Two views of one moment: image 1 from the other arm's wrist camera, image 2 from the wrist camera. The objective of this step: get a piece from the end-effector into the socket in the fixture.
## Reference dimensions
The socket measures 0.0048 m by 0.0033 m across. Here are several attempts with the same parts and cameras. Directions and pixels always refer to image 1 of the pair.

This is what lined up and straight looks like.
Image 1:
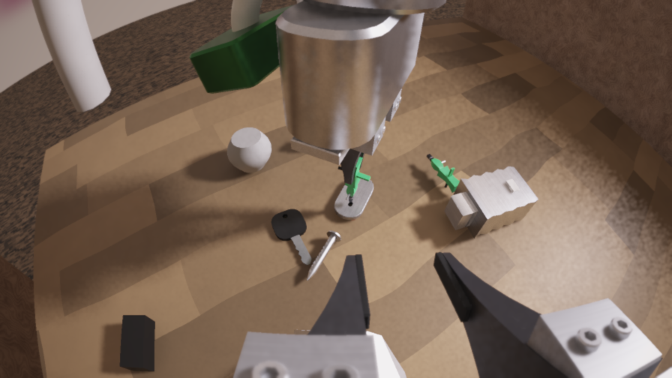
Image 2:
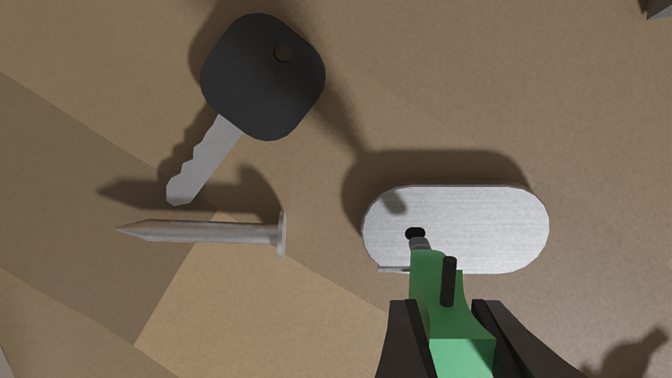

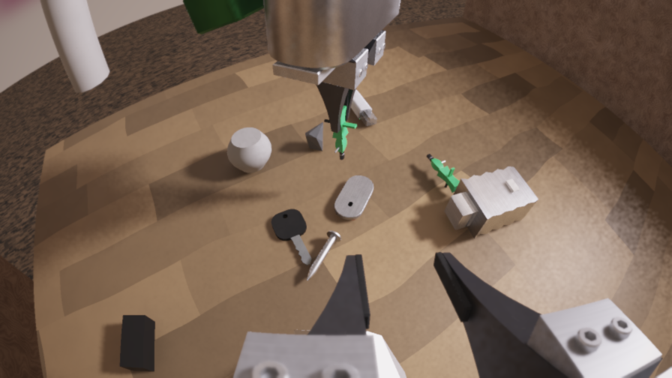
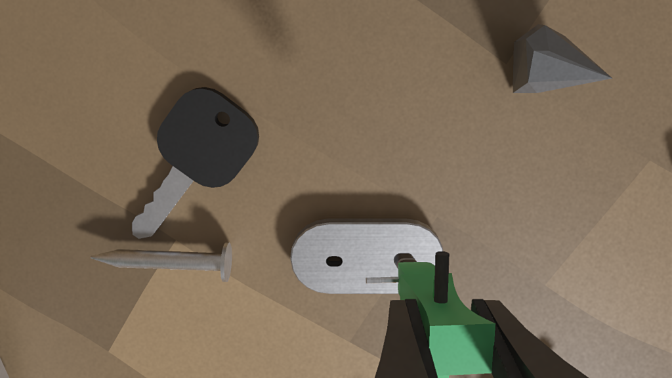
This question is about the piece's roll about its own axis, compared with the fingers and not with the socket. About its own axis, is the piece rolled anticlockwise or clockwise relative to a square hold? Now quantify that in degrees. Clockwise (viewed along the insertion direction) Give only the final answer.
0.3 deg anticlockwise

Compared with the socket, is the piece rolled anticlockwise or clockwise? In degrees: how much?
0.0 deg

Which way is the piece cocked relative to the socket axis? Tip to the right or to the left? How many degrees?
5.9 deg right

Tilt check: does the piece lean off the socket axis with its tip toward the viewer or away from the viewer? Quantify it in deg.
7.0 deg toward

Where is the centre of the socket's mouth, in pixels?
[350, 204]

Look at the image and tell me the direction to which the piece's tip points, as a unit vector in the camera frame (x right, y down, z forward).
[0.07, 0.73, 0.68]

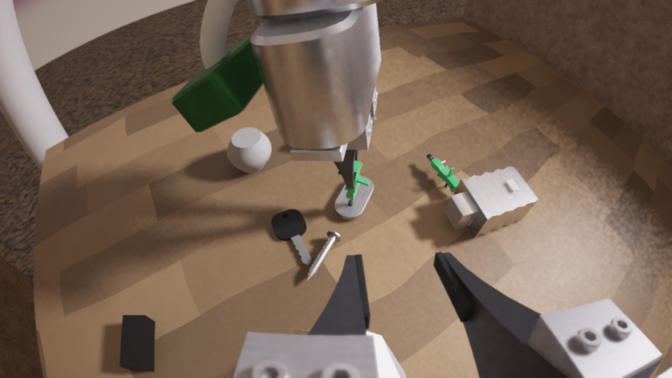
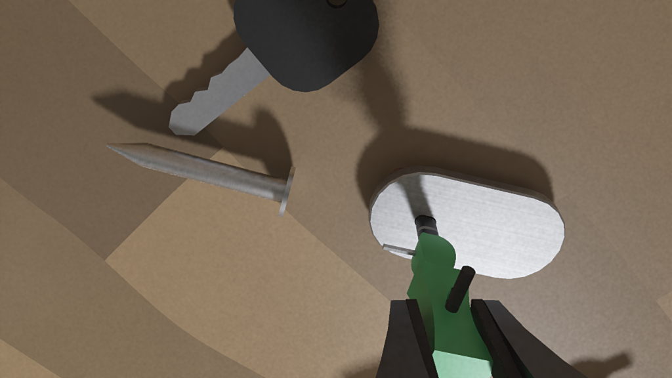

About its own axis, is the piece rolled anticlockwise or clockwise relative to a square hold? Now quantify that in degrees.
13.2 deg clockwise

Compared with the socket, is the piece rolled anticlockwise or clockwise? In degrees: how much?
0.0 deg

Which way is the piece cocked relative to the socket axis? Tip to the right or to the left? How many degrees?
0.2 deg left

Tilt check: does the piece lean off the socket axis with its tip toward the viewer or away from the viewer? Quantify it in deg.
0.3 deg toward

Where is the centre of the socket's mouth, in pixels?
[350, 204]

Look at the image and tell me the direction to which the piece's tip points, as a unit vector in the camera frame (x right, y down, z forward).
[-0.03, 0.64, 0.77]

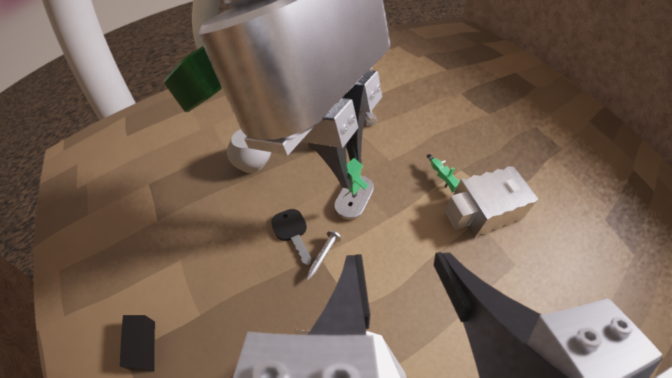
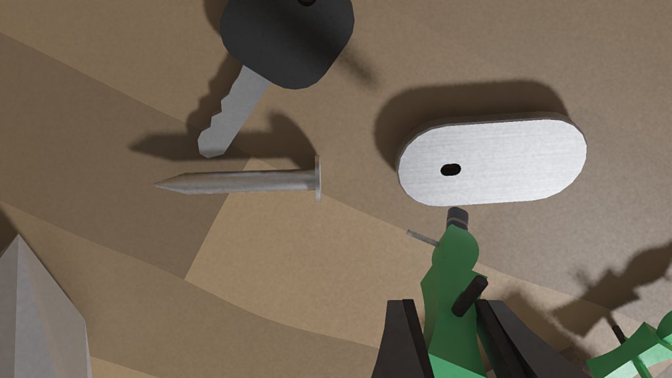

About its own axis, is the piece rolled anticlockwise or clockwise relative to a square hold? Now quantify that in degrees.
18.8 deg clockwise

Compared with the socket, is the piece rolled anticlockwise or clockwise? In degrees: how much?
22.8 deg clockwise

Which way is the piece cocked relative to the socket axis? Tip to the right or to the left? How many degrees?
4.0 deg right

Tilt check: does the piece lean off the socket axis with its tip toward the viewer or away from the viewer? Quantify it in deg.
14.0 deg away

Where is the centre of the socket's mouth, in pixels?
[350, 204]

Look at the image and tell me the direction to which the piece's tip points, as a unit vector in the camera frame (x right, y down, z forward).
[0.08, 0.44, 0.90]

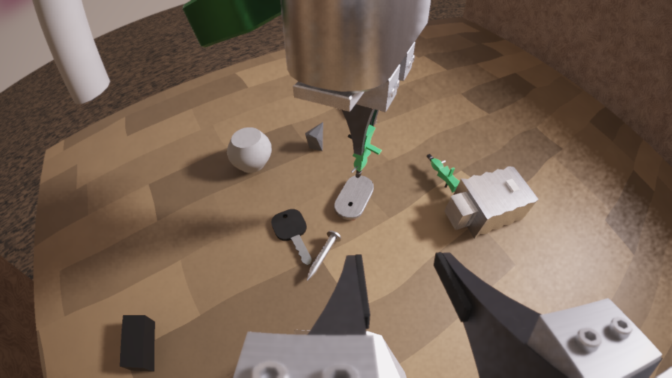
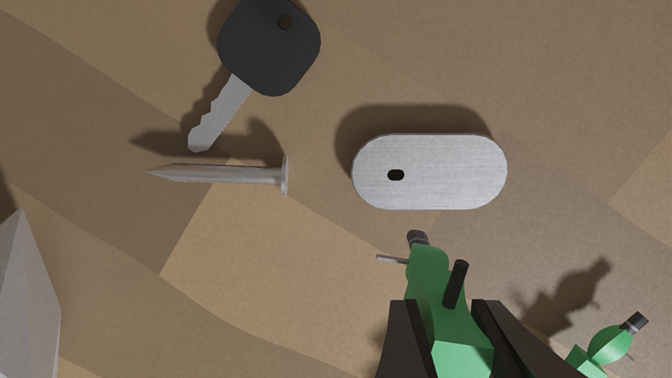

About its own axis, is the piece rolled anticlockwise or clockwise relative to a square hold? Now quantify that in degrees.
10.8 deg clockwise

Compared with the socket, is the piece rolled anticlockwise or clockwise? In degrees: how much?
10.7 deg clockwise

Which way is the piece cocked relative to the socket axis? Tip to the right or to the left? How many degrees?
2.2 deg left

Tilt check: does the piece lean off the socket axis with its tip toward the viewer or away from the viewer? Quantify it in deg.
0.3 deg away

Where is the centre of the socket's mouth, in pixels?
[350, 204]

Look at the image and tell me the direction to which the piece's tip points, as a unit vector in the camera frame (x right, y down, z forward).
[-0.06, 0.63, 0.78]

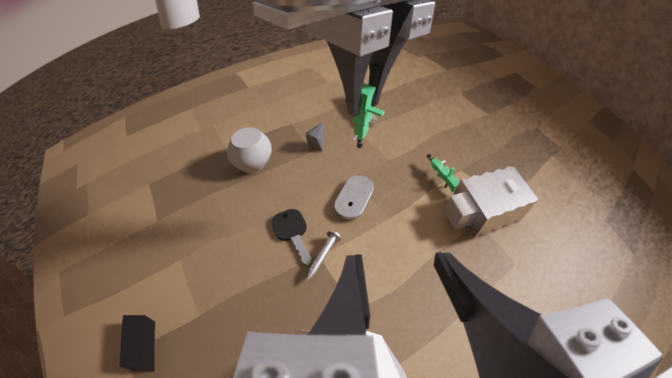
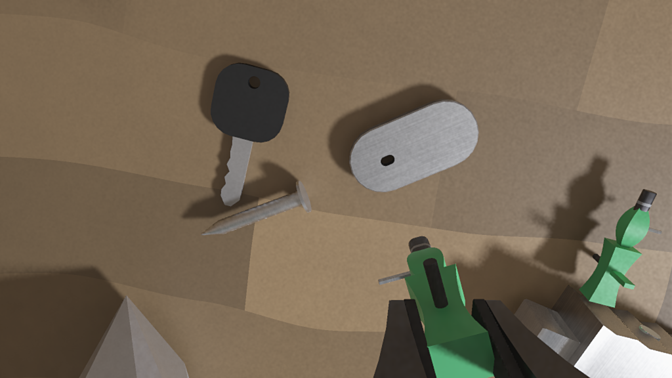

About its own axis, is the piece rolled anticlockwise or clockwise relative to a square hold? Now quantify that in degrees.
17.1 deg anticlockwise

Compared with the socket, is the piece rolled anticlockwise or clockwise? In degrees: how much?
6.6 deg clockwise

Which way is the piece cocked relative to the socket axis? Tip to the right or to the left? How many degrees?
0.0 deg

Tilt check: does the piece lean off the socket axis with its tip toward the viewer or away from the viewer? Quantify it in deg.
0.0 deg

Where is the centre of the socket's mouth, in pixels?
[350, 204]

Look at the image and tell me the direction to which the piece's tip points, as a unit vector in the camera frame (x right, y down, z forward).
[-0.02, 0.64, 0.77]
